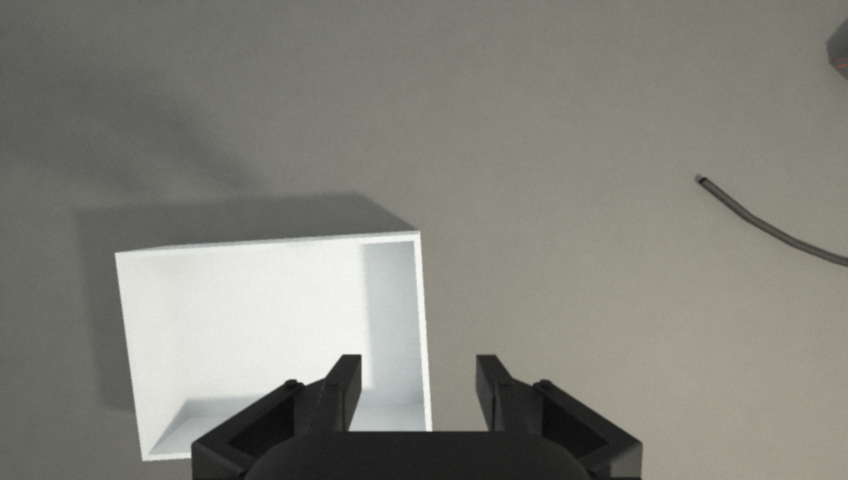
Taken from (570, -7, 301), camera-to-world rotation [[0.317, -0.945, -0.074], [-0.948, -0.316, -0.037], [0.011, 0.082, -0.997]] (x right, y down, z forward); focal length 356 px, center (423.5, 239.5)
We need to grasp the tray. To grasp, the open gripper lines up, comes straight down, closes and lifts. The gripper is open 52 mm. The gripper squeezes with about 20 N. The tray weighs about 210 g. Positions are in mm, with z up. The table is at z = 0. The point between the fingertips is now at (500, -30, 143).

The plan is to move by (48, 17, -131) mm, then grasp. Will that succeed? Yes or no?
No
